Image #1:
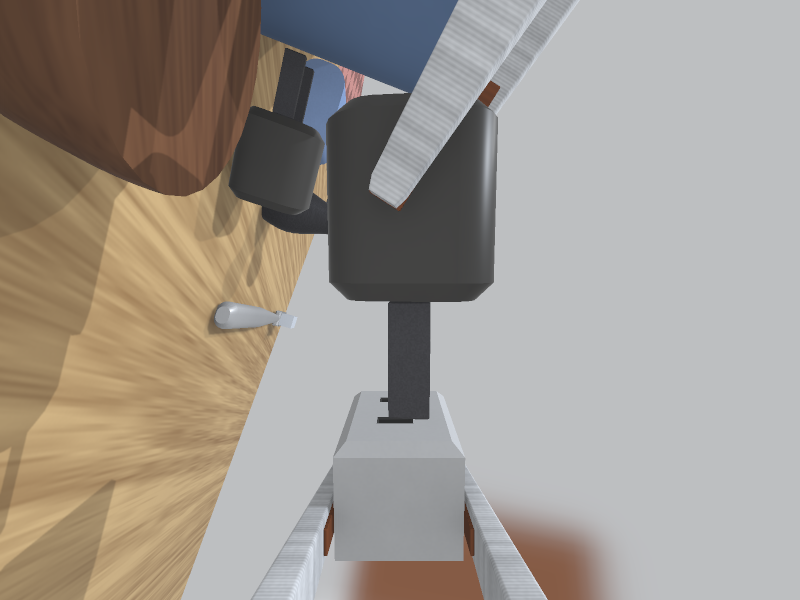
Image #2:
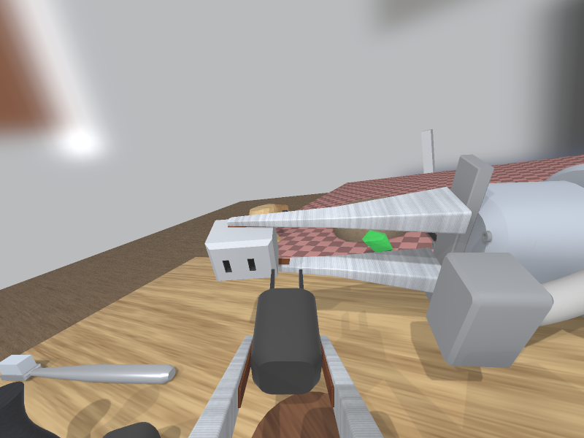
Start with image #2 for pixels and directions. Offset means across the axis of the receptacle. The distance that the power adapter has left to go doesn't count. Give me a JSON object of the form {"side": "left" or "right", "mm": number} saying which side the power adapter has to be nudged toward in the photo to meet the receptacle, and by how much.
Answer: {"side": "left", "mm": 23.3}
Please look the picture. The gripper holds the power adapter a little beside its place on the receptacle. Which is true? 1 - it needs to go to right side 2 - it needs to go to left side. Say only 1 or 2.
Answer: 2
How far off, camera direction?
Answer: 8.7 mm too close to the camera.
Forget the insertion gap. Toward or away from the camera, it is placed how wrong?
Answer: Too much toward the camera
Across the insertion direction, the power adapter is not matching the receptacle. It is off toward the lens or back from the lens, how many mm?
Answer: Toward the lens, 8.7 mm.
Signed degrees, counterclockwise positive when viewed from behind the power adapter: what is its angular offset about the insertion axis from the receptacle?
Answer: -5
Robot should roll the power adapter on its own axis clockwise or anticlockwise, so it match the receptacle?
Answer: anticlockwise
